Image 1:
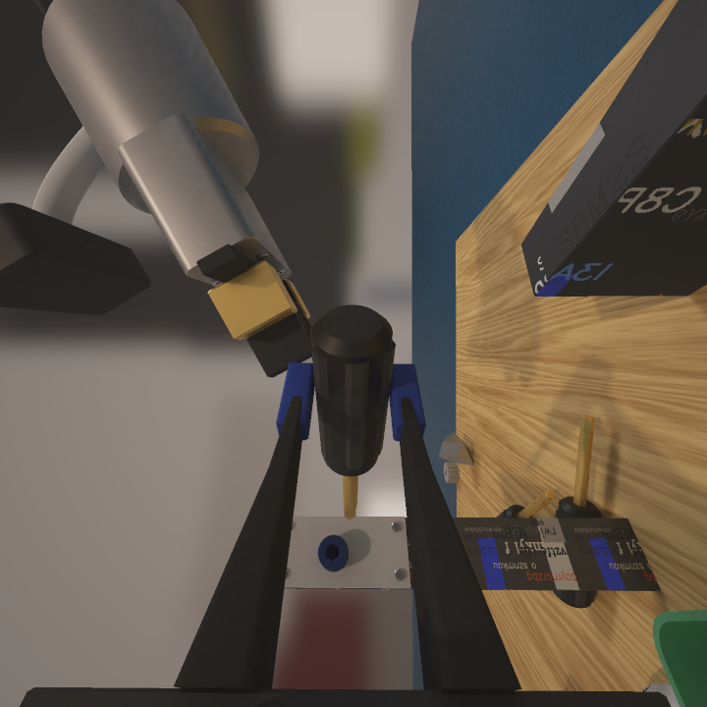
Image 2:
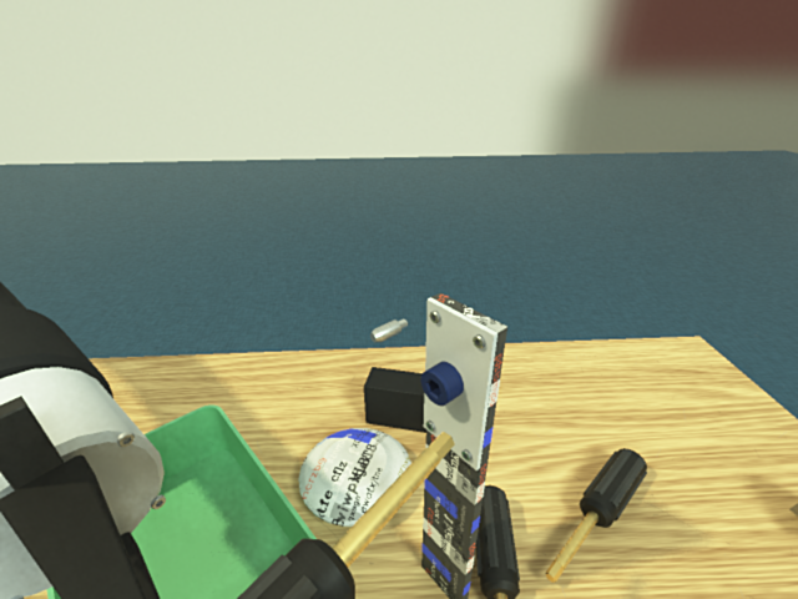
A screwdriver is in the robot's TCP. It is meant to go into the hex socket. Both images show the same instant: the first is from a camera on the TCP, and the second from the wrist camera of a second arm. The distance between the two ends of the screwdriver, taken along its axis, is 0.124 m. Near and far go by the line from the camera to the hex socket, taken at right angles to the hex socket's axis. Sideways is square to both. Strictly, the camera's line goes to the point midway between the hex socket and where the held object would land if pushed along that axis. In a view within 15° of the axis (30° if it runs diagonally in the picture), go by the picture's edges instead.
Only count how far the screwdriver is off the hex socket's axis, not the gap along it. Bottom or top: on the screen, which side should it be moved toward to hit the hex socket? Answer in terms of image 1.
bottom

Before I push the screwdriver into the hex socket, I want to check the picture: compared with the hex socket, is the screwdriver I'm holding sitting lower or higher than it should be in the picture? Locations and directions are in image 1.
higher

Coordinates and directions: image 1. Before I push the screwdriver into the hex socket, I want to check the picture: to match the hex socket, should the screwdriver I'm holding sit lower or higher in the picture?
lower

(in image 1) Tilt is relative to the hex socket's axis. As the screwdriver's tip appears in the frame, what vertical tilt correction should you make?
Tip tilted up

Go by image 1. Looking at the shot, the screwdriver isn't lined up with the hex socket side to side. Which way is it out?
Right

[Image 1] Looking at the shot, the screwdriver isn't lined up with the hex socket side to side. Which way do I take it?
Left

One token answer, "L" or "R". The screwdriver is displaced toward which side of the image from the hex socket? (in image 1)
R
